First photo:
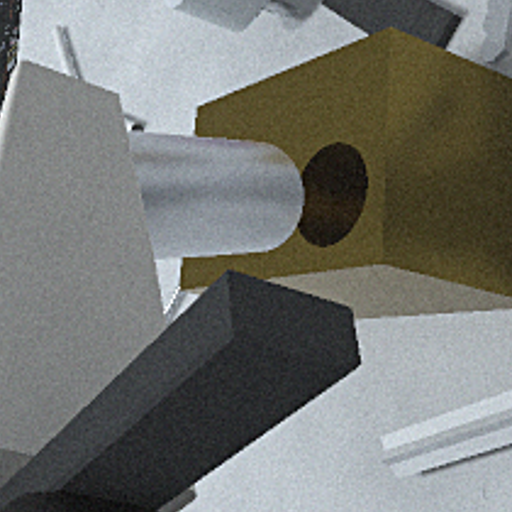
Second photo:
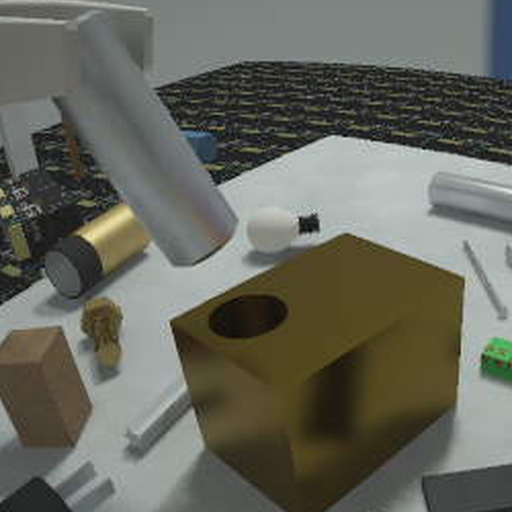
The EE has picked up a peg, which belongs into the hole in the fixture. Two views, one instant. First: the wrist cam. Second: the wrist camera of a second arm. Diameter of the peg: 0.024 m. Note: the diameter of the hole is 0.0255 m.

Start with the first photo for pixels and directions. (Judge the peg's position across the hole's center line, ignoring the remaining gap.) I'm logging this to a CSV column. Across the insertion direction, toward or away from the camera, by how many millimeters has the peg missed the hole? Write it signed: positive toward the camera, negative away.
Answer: 7.4
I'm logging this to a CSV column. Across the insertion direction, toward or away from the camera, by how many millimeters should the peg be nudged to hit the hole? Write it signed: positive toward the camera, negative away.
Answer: -7.4
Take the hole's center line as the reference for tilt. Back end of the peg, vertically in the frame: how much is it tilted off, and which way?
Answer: 8°, down
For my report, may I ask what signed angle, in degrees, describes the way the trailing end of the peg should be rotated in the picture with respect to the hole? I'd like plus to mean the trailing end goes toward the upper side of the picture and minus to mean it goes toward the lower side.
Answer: +8°
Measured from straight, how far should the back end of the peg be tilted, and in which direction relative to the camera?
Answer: 22°, away from the camera
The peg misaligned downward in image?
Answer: Yes
